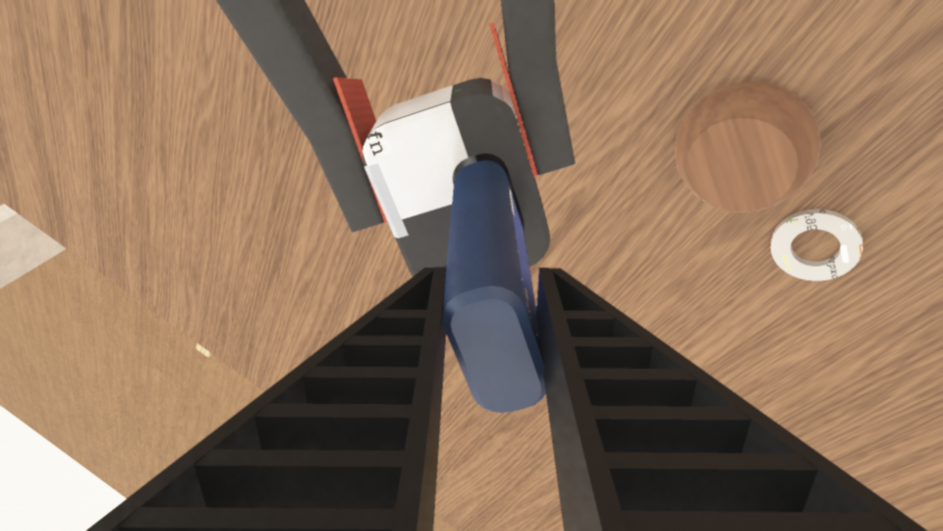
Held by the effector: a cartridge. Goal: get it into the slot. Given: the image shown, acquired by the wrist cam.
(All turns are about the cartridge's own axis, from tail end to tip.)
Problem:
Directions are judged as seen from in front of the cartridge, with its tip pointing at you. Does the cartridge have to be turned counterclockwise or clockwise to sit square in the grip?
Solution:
Counterclockwise
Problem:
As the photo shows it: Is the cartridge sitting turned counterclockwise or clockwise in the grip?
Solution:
Counterclockwise
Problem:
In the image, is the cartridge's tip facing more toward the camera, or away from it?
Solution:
Away
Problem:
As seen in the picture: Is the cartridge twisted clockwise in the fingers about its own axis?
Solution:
No
